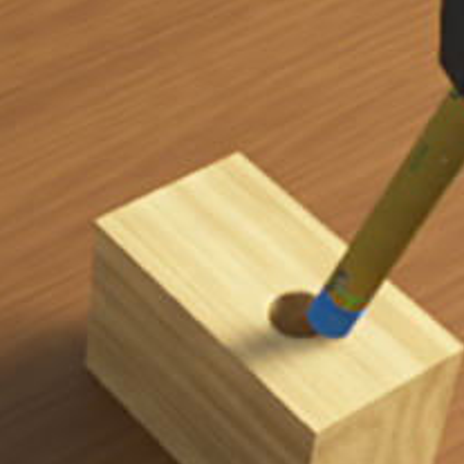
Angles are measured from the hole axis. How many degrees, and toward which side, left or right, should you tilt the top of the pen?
16 degrees, left

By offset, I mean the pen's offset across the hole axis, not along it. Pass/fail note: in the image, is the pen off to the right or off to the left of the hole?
Off to the right

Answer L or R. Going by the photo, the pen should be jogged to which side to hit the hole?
L

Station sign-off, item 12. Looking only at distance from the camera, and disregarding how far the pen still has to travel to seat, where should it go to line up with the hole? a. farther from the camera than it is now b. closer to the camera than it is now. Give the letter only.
a

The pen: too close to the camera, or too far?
Too close

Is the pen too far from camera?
No
